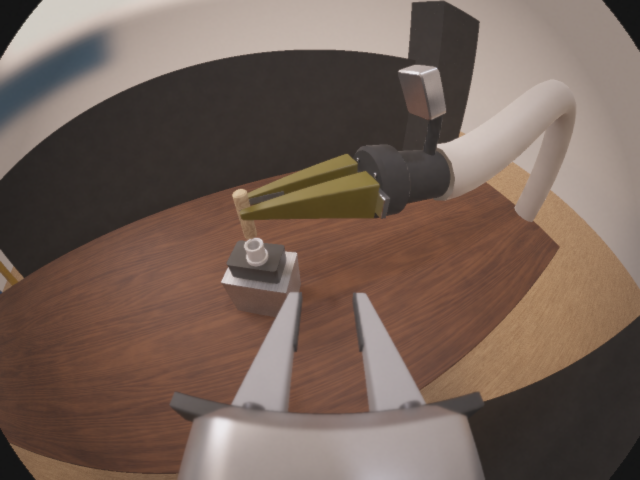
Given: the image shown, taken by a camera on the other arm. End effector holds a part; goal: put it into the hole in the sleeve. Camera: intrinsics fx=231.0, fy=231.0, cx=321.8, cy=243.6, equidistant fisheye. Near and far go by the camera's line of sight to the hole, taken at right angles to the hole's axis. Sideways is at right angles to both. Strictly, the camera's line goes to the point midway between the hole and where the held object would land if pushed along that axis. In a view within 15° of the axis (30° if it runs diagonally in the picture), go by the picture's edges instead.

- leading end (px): [251, 235]
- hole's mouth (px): [253, 244]
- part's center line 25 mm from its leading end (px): [245, 216]
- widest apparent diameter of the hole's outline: 13 px
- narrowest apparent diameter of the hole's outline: 9 px
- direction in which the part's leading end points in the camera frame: [0.00, 0.69, 0.72]
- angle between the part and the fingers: 90.0 degrees
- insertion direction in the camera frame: [0.00, 0.69, 0.72]
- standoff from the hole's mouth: 12 mm
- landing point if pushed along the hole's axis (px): [253, 244]
